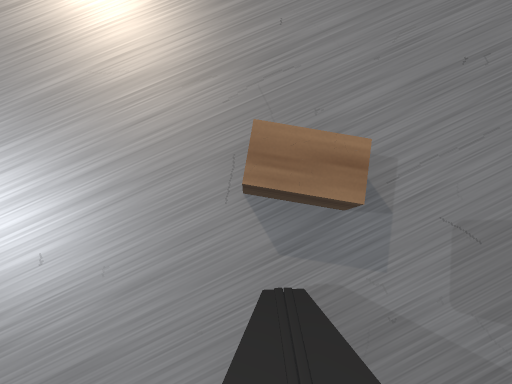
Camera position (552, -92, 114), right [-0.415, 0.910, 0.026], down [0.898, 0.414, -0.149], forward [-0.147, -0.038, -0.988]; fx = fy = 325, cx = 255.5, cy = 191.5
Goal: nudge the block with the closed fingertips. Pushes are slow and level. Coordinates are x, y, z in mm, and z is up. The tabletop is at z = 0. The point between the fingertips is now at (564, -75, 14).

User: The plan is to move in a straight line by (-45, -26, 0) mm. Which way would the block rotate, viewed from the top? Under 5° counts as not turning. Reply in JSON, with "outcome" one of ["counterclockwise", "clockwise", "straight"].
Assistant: {"outcome": "clockwise"}
